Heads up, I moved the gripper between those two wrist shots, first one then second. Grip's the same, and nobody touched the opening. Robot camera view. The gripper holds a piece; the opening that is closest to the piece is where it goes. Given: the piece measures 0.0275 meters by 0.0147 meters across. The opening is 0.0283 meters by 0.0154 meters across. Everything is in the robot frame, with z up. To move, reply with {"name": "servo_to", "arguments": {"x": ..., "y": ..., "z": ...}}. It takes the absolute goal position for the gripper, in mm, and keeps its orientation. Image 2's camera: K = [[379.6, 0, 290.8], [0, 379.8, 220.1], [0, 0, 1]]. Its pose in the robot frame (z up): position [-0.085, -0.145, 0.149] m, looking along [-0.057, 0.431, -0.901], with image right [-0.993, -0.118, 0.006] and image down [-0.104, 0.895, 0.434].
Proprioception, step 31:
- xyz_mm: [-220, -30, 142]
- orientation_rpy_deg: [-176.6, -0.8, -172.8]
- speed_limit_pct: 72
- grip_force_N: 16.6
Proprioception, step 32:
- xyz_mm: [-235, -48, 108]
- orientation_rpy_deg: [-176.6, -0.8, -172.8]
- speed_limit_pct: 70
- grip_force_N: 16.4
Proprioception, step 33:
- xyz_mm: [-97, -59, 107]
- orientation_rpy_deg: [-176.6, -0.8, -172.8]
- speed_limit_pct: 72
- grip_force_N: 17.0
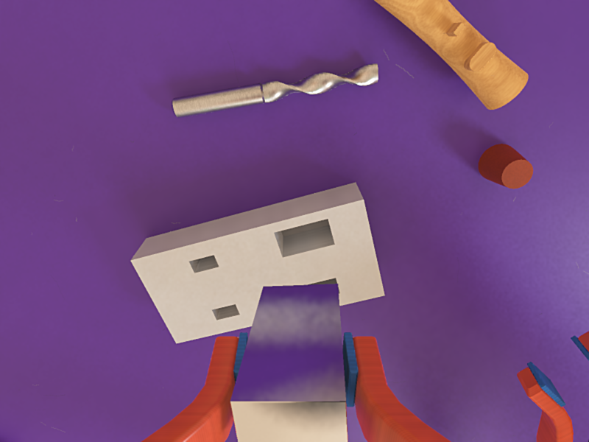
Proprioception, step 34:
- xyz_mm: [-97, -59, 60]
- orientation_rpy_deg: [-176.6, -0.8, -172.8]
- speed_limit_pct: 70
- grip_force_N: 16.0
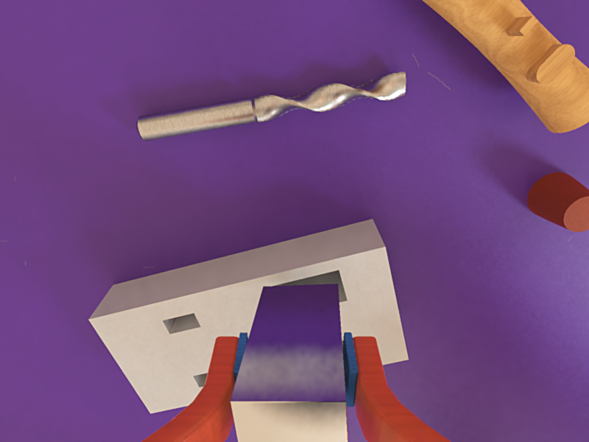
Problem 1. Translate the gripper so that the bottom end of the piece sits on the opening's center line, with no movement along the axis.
{"name": "servo_to", "arguments": {"x": -101, "y": -55, "z": 60}}
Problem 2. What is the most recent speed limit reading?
70%
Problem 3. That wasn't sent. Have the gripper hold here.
{"name": "servo_to", "arguments": {"x": -97, "y": -59, "z": 60}}
